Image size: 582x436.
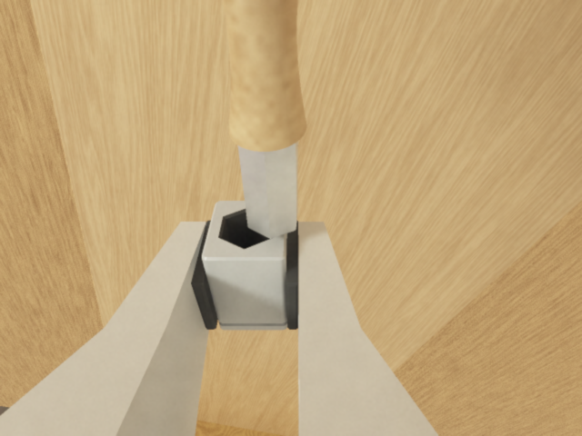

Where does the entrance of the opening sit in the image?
(247, 226)
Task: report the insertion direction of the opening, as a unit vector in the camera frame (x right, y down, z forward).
[0.00, 0.74, 0.67]
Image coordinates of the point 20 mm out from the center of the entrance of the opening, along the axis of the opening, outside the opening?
(235, 131)
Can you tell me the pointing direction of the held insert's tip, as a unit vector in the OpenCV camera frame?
[0.00, 0.74, 0.67]
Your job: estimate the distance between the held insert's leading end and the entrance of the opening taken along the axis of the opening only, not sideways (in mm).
2 mm
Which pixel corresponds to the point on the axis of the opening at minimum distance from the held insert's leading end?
(246, 219)
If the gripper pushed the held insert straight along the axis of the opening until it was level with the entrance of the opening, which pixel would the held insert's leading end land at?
(274, 227)
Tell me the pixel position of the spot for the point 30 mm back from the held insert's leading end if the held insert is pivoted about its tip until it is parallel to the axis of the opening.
(263, 50)
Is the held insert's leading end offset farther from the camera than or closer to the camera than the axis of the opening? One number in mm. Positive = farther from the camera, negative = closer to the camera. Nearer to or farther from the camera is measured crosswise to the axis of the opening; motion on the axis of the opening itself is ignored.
-1
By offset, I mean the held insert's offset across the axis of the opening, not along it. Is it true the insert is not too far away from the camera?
Yes
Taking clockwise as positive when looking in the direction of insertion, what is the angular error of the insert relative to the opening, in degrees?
4°
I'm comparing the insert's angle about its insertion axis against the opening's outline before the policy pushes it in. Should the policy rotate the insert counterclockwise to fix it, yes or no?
Yes.
